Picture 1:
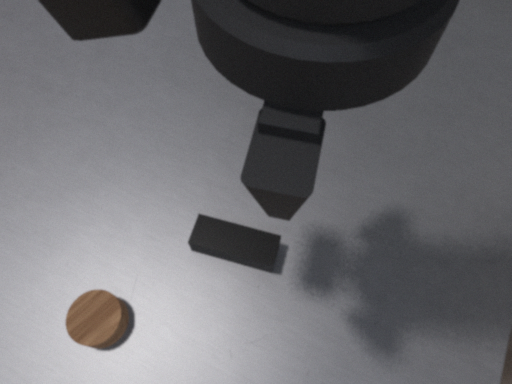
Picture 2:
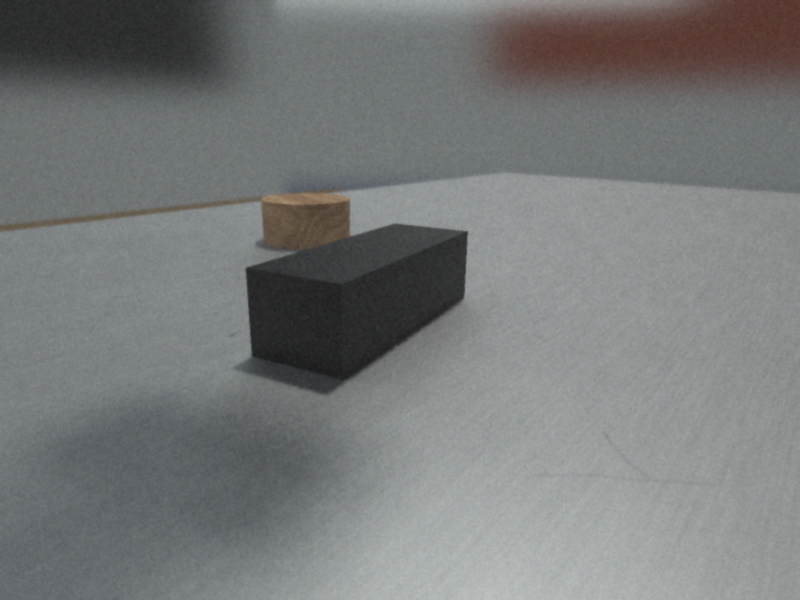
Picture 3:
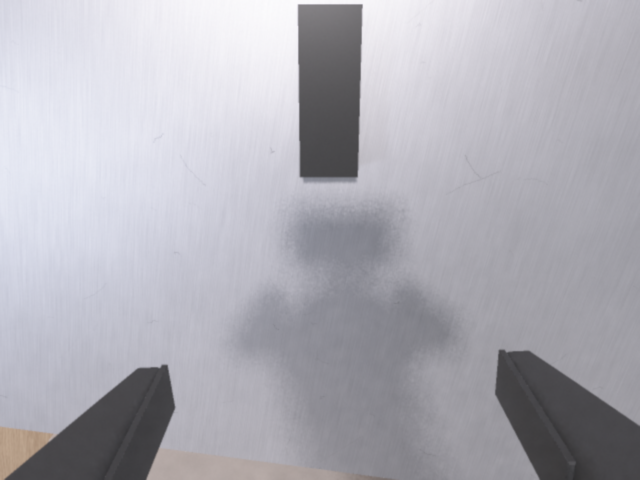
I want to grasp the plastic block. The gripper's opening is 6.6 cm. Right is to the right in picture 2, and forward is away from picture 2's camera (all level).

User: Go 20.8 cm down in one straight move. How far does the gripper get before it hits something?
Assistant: About 20.0 cm
